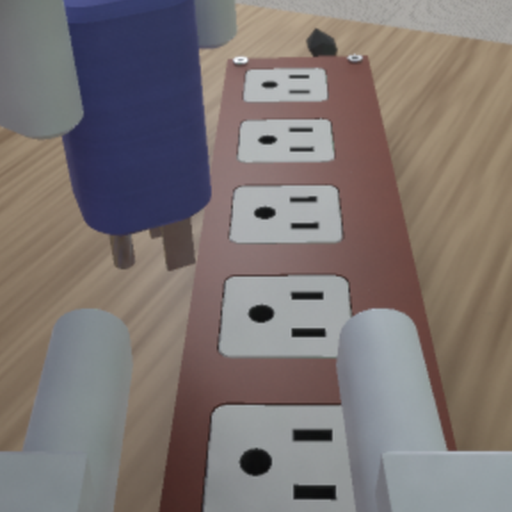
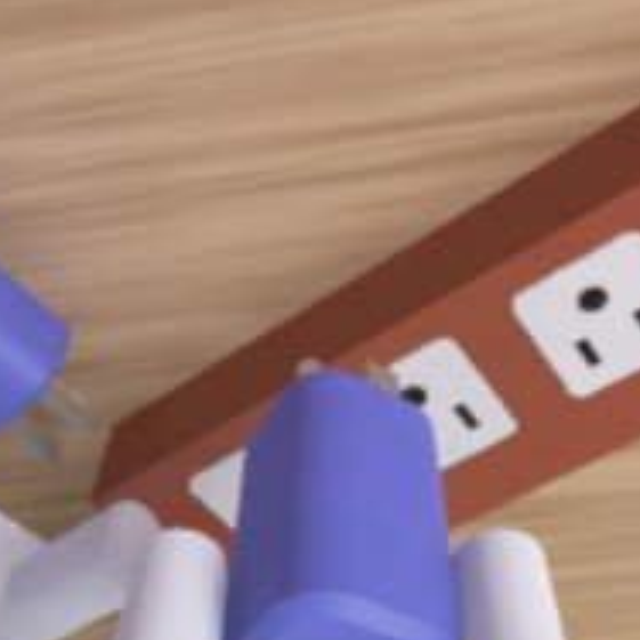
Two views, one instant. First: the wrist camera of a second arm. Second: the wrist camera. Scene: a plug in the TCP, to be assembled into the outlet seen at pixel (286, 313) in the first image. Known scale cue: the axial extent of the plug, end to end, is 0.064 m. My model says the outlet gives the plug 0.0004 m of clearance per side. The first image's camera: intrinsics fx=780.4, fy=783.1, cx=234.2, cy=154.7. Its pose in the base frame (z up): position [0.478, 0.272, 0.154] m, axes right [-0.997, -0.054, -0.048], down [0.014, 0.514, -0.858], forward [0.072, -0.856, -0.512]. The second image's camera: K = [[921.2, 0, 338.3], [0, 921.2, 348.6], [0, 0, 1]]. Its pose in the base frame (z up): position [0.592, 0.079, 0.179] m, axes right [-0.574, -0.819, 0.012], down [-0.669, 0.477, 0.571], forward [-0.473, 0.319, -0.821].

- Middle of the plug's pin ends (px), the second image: (338, 381)
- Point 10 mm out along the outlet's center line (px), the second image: (432, 446)
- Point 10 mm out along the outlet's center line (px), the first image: (285, 280)
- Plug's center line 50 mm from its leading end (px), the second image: (338, 602)
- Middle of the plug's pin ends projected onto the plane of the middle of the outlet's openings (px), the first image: (158, 320)
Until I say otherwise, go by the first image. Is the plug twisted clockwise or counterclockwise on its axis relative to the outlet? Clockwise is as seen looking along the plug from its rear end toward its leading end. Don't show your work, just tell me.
Counterclockwise
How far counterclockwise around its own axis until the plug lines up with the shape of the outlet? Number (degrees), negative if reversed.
-25
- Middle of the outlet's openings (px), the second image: (428, 415)
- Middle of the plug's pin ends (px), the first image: (150, 256)
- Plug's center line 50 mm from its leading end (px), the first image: (120, 49)
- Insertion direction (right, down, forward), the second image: [-0.01, -0.57, 0.82]
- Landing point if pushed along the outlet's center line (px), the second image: (337, 324)
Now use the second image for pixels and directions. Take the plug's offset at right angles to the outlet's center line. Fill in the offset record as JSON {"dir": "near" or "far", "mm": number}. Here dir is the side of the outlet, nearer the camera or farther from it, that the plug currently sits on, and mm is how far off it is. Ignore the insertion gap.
{"dir": "near", "mm": 25}
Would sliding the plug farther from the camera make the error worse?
No
